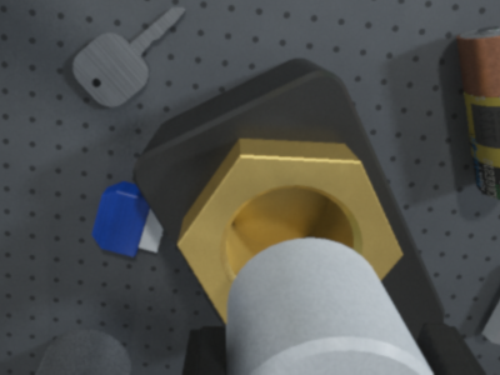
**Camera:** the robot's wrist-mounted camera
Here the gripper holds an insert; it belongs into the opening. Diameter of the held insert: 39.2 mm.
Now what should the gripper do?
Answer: It's lined up and straight, so guide it straight in.

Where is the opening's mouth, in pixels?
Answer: (291, 250)

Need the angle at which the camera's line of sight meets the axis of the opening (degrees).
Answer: 42°

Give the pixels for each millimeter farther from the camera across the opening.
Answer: 2.8

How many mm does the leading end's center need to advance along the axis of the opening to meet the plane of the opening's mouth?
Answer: 19 mm

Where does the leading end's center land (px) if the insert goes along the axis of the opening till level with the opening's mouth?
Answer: (290, 250)
